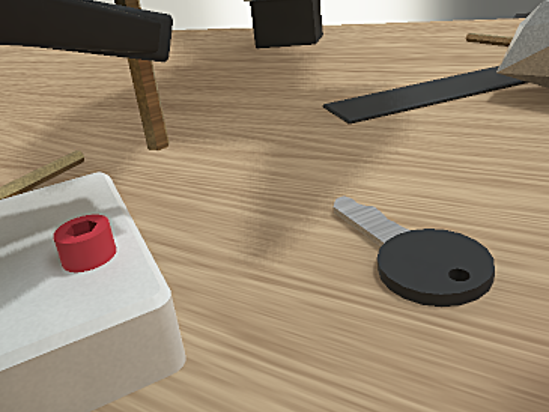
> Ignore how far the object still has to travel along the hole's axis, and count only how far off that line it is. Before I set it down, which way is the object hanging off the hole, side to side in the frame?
Right

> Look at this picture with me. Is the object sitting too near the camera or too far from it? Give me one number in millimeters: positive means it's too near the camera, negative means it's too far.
-15.3 mm

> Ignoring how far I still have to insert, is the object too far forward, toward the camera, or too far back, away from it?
It's too far back.
